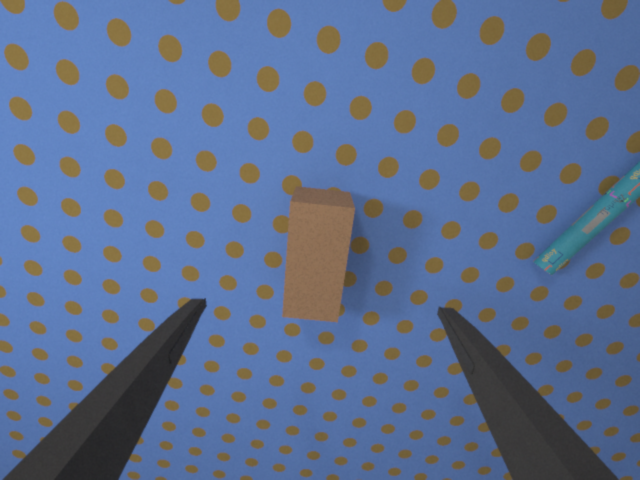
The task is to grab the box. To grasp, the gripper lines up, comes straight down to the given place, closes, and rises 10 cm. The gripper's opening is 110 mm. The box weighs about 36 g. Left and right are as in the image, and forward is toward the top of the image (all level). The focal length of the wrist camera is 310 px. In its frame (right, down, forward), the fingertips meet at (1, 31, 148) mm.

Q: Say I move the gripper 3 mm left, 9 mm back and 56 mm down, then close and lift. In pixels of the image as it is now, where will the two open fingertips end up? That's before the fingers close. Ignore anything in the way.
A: (233, 265) and (401, 271)

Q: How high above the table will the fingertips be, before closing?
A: 45 mm

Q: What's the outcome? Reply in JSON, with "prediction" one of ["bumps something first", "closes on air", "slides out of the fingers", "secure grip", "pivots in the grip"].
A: {"prediction": "closes on air"}
